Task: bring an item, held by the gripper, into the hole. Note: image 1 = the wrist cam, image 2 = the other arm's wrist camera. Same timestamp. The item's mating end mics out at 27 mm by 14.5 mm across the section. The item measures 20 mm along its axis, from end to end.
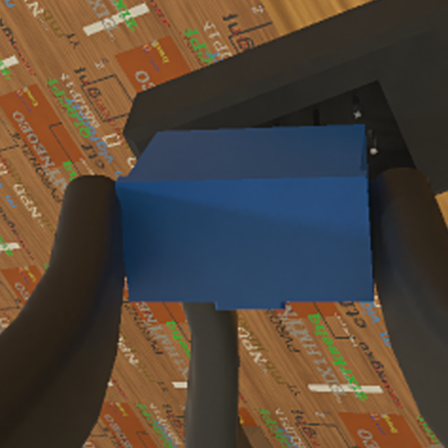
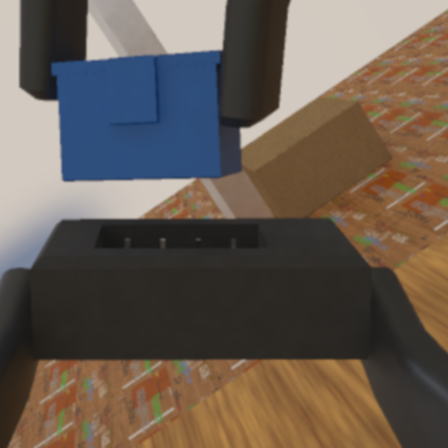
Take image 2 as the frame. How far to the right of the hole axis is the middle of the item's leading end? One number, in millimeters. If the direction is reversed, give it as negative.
-4.4

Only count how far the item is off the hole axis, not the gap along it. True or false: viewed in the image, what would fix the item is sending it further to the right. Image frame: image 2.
True

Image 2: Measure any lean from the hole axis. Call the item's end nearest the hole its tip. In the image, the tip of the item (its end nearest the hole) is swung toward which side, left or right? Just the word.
right

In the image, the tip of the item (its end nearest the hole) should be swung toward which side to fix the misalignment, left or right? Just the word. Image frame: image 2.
left

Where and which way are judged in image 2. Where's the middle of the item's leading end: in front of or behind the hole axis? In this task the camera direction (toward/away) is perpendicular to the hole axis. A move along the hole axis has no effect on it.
behind

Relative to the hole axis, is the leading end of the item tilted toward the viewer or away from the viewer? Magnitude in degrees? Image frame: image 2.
toward, 8.0°

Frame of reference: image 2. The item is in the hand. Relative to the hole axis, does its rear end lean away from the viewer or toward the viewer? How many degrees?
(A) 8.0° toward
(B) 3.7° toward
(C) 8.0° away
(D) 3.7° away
C

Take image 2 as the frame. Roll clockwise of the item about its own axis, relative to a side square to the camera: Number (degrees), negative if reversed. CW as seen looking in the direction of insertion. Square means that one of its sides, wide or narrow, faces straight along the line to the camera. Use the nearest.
+19.9

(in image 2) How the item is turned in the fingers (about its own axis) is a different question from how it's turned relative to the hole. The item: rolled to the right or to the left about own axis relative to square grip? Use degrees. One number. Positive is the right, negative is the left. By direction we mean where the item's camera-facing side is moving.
+4.1

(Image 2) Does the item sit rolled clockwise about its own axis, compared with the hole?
yes

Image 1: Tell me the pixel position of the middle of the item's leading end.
[263, 179]

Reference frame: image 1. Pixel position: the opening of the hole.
[305, 159]

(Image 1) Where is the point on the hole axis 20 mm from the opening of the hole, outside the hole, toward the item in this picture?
[306, 233]

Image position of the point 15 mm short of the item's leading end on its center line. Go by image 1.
[248, 225]

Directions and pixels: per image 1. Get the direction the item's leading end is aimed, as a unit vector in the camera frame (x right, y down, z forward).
[0.20, -0.23, 0.95]

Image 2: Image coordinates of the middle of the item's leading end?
[153, 177]

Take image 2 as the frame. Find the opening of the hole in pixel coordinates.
[180, 235]

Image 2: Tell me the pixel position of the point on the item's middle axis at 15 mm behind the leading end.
[149, 87]

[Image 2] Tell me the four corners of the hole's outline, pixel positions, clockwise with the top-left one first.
[102, 224], [258, 223], [268, 248], [93, 248]

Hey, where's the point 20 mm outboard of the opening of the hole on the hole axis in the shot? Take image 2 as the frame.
[180, 115]

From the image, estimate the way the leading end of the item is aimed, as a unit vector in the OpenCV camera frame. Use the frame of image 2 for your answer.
[0.04, 1.00, 0.02]

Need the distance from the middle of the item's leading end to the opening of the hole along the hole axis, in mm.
9.2 mm

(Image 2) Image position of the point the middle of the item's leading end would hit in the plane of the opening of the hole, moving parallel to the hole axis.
[154, 230]

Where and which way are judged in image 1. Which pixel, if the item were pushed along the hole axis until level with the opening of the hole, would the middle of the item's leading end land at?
[265, 149]

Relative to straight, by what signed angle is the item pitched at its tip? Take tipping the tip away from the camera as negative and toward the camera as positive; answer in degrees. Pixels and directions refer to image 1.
-6.3°

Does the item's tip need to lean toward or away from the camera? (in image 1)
It needs to lean toward the camera.
